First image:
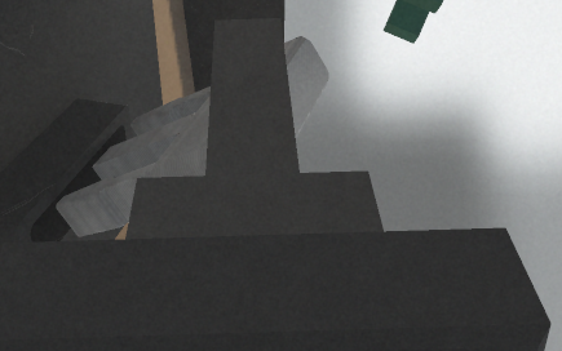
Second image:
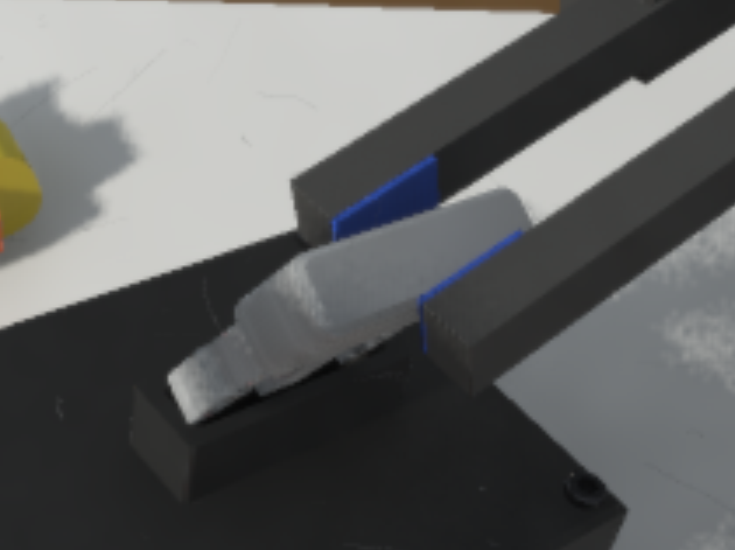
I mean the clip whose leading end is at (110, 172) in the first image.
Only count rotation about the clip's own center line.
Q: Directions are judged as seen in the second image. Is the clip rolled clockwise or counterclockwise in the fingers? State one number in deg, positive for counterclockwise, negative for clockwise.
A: 2
